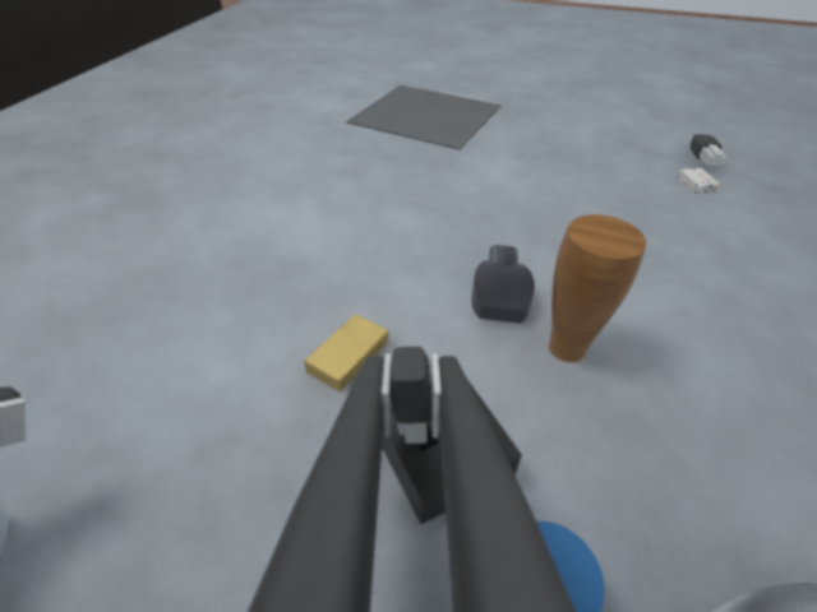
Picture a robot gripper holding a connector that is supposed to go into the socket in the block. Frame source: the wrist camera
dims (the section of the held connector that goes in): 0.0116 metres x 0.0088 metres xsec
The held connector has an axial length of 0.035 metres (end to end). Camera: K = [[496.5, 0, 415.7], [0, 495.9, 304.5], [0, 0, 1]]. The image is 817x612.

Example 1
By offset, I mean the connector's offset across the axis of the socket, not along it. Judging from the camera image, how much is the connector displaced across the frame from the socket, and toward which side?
2 mm toward the left

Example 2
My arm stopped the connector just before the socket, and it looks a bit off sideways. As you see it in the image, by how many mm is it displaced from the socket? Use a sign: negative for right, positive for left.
+2 mm

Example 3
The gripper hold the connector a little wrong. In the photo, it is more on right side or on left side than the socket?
Left side

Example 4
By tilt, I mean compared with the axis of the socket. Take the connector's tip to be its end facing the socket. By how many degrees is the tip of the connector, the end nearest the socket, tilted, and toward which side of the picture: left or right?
5.0° to the right

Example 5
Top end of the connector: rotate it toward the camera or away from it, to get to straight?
Away

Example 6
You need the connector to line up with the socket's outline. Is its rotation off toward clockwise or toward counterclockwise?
It's off toward clockwise.
